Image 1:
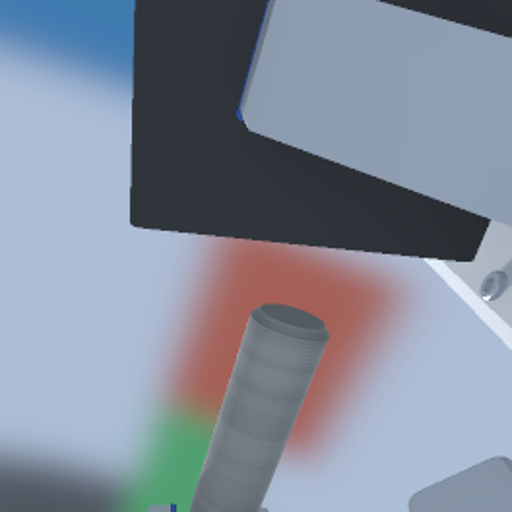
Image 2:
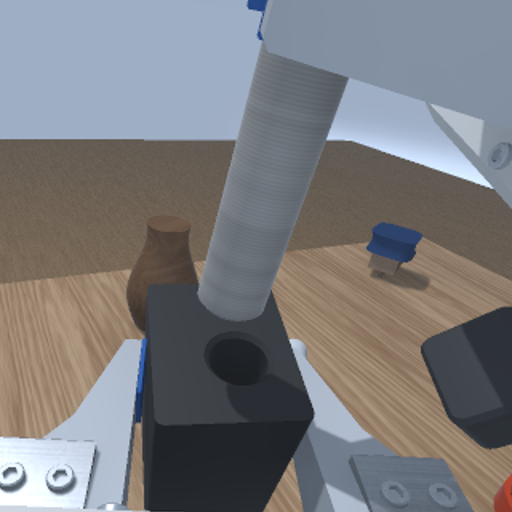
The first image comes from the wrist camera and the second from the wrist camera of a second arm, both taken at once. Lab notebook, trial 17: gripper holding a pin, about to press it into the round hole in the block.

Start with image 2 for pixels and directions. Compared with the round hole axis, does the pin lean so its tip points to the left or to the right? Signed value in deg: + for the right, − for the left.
-3.6
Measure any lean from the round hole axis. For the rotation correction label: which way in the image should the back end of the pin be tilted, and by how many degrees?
Left, 3.6°
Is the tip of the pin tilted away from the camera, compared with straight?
No
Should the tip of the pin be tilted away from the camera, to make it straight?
Yes
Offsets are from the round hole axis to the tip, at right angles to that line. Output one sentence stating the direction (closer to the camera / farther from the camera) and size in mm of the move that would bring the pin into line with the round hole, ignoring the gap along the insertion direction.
Move it 1.4 mm farther from the camera.
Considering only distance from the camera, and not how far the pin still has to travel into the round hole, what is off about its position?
It is too close to the camera
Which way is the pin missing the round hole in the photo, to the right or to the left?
It's missing it to the left.
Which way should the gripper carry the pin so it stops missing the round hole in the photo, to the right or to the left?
It should carry it to the right.
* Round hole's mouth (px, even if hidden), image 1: (323, 217)
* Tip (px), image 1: (292, 315)
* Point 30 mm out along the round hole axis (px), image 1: (276, 414)
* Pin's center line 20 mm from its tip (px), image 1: (252, 428)
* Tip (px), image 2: (229, 304)
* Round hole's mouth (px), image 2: (239, 357)
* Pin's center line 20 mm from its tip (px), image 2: (260, 203)
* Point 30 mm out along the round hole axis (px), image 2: (271, 239)
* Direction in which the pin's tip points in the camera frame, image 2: [-0.18, 0.80, 0.57]
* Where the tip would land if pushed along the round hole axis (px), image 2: (217, 357)
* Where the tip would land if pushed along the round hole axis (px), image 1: (317, 207)
